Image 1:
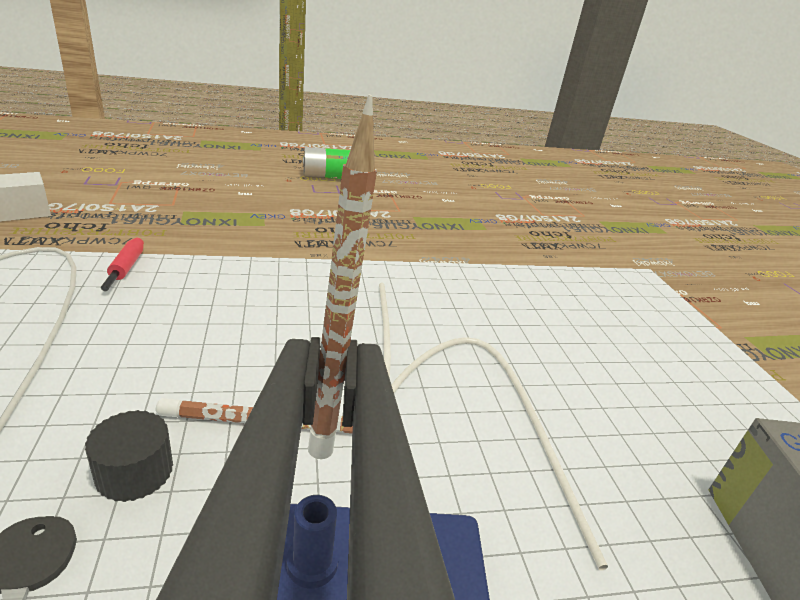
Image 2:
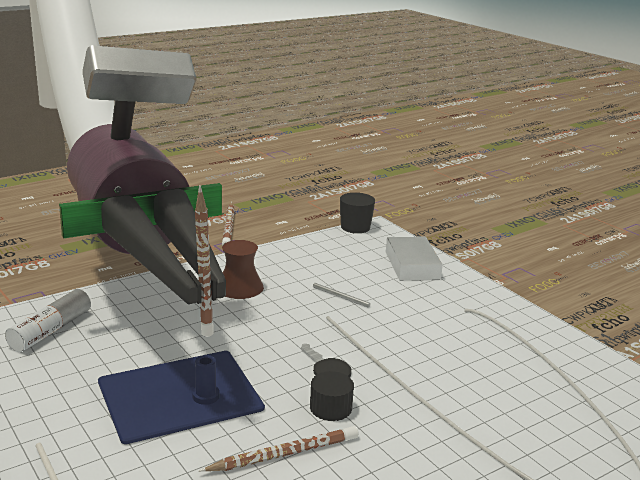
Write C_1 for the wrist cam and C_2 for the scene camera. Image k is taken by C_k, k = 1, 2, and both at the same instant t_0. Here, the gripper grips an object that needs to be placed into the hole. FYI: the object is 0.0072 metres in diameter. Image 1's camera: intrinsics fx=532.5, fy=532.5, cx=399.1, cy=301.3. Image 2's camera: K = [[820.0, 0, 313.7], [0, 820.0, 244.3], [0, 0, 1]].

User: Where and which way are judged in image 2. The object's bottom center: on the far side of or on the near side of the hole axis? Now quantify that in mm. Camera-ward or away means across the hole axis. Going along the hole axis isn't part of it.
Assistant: 4 mm to the near side
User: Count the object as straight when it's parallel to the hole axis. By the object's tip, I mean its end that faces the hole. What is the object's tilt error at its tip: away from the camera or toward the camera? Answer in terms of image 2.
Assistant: The tip is off by 3° away from the camera.
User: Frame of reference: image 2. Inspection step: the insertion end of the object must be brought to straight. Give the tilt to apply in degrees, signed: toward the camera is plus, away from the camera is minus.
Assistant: 3°
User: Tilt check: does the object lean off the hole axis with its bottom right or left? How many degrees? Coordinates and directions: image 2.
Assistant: 2° right
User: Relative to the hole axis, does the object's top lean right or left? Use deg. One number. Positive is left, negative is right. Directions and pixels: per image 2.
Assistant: +2
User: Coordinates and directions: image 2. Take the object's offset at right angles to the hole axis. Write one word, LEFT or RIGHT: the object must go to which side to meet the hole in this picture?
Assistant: LEFT
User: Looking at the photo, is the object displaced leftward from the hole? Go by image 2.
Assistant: No
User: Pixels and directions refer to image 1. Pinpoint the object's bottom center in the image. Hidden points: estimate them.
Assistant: (320, 452)
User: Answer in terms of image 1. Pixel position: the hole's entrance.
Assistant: (316, 511)
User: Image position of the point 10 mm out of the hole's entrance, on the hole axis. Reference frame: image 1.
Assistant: (317, 489)
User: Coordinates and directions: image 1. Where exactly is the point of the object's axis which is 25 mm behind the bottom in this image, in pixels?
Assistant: (329, 383)
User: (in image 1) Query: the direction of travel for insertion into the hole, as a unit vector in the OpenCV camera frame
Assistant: [-0.13, 0.84, 0.53]
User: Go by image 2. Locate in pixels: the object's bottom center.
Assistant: (207, 334)
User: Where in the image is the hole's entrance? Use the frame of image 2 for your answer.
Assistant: (205, 360)
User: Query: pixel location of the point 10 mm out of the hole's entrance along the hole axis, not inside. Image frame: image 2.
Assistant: (205, 346)
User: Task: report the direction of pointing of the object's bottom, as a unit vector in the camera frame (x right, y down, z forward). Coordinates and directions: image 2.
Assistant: [-0.02, 0.87, 0.49]
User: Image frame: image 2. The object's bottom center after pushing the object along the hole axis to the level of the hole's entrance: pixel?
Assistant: (207, 363)
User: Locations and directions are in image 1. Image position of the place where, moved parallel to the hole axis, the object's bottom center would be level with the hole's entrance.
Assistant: (317, 499)
